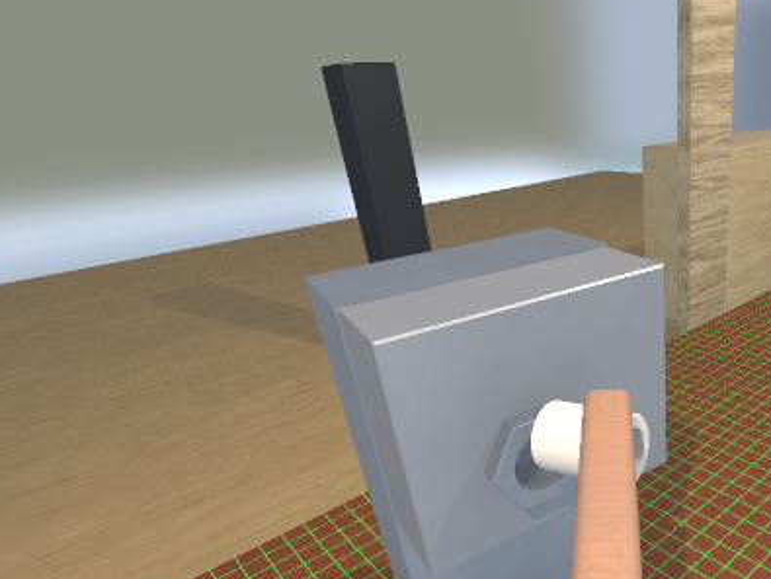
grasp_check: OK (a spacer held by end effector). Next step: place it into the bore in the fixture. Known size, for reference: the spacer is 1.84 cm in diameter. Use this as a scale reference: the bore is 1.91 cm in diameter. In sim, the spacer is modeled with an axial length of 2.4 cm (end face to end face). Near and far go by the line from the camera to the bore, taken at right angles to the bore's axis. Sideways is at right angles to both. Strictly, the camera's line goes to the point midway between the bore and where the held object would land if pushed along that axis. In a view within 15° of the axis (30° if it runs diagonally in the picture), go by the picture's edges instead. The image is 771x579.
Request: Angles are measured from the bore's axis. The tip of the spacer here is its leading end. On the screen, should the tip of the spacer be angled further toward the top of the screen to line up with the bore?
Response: Yes

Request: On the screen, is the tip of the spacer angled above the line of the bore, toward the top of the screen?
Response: No

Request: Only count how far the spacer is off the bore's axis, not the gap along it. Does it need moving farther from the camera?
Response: Yes.

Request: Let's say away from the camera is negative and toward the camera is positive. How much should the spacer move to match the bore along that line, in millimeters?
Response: -12.0 mm

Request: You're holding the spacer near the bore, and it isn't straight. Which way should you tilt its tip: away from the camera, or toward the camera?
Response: away

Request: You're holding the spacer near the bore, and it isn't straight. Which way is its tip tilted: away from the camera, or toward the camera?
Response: toward

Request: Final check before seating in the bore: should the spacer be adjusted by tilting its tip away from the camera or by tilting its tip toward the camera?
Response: It should be adjusted by tilting its tip 11° away from the camera.

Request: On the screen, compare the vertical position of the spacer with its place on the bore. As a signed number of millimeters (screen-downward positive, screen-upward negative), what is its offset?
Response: -6.7 mm

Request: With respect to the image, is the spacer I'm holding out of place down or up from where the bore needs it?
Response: up
